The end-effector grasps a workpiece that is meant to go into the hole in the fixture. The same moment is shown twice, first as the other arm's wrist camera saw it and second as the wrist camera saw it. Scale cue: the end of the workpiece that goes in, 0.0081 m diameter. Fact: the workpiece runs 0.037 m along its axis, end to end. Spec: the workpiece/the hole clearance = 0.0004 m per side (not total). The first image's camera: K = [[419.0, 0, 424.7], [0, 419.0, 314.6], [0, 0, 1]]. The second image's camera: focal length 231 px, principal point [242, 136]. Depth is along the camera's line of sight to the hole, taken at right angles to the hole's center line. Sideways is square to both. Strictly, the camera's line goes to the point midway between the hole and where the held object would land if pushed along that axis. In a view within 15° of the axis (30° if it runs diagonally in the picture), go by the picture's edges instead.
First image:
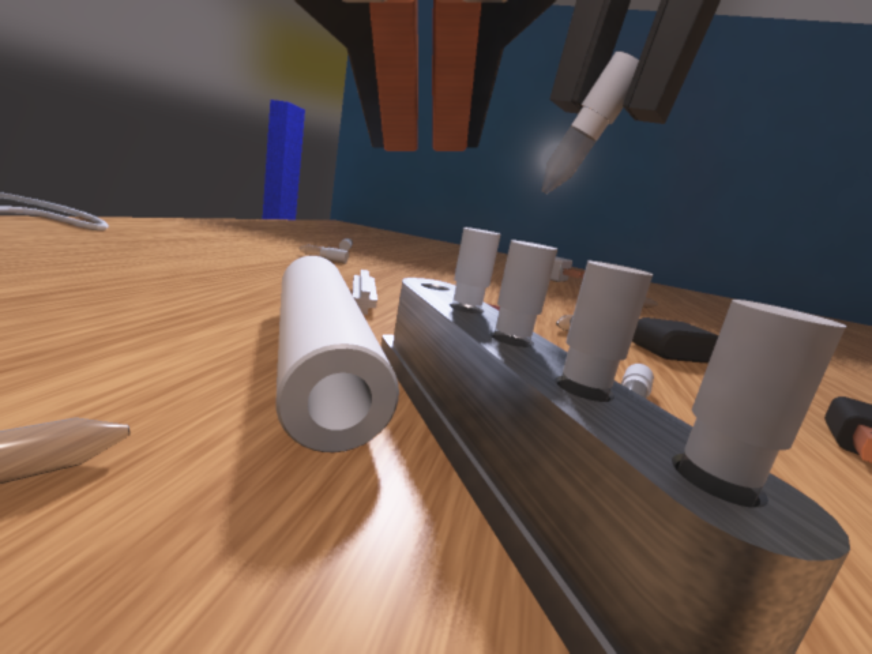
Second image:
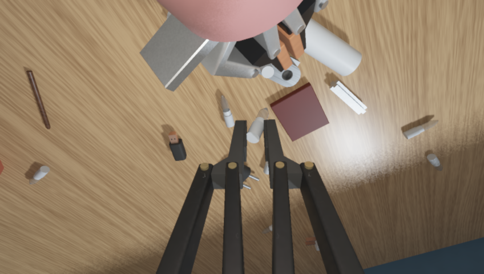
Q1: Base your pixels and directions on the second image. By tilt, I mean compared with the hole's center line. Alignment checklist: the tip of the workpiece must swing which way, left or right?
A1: left

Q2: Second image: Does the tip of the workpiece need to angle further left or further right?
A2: Further left

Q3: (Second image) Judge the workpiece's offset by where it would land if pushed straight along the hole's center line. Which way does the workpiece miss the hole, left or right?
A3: left

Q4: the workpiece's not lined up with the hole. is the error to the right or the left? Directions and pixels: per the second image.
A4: to the left

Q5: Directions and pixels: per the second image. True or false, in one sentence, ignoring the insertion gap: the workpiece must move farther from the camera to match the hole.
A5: False, it must not move farther from the camera.

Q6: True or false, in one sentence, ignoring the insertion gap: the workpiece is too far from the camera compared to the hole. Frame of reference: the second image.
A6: True, it is too far from the camera.
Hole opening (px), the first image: [435, 287]
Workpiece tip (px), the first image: [543, 192]
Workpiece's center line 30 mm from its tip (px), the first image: [612, 90]
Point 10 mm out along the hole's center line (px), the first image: [440, 256]
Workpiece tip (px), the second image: [266, 108]
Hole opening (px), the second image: [287, 75]
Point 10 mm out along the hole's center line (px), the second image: [289, 79]
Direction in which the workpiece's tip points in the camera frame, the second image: [0.32, -0.62, 0.72]
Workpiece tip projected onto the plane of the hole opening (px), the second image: [260, 90]
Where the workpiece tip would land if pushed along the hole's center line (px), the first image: [517, 304]
